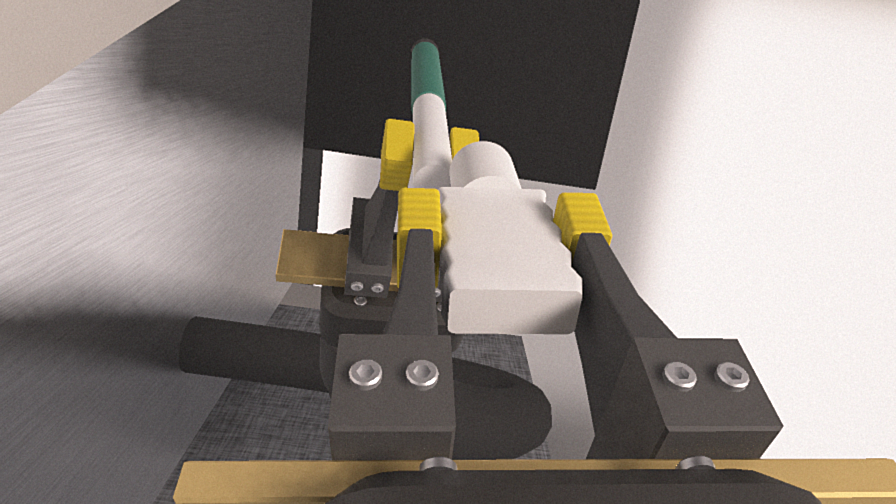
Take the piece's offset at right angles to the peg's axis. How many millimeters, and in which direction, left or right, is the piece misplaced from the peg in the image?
14.3 mm, right
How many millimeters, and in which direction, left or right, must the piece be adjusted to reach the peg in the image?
14.3 mm, left
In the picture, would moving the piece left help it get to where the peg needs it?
Yes
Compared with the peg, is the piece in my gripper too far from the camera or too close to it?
It's too close to the camera.
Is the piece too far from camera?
No
